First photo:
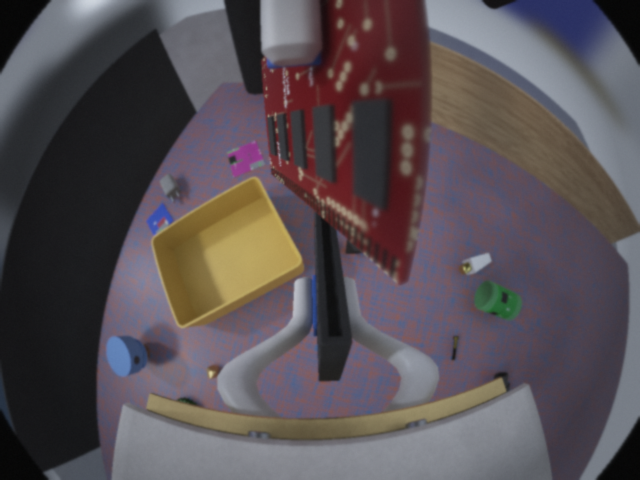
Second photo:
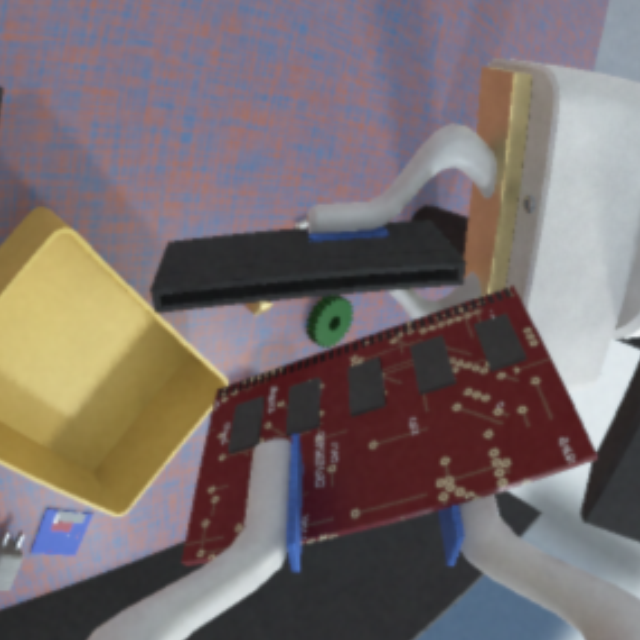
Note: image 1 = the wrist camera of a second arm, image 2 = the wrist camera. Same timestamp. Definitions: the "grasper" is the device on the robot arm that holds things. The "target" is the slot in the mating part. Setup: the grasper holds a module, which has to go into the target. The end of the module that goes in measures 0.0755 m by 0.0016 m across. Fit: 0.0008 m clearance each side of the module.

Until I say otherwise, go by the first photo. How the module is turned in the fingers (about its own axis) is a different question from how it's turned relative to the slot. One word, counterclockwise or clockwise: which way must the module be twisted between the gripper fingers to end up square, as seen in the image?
clockwise
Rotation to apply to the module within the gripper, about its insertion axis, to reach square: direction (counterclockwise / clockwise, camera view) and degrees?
clockwise, 23°
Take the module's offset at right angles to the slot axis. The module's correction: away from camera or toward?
Away from the camera.
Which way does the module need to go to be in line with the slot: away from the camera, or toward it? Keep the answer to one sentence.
It needs to go away from the camera.
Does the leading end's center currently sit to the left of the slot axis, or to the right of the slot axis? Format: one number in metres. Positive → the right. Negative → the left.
-0.0064
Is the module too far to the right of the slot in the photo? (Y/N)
N
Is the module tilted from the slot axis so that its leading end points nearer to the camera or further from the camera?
Nearer
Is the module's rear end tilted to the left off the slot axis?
Yes
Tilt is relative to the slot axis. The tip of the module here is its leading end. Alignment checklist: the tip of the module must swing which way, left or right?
left
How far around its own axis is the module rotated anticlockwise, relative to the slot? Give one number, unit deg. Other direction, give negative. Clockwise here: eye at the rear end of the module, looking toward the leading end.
23
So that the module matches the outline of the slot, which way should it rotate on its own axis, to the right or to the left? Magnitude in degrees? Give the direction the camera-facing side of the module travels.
Left, 23°
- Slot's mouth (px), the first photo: (326, 232)
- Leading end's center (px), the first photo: (305, 201)
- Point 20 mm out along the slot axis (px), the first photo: (329, 178)
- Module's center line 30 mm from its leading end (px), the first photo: (298, 87)
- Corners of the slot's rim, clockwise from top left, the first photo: (318, 185), (325, 186), (343, 335), (328, 335)
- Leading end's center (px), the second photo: (357, 341)
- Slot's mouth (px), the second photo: (312, 285)
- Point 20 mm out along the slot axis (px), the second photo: (321, 327)
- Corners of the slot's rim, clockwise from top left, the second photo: (159, 295), (458, 269), (457, 279), (161, 306)
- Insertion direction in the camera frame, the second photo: [-0.18, -0.58, 0.80]
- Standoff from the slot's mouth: 0.0169 m
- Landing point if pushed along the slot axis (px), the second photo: (345, 305)
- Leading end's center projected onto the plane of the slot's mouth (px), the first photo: (306, 248)
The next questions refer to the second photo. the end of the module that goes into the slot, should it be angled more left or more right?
left
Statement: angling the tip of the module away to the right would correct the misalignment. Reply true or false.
false
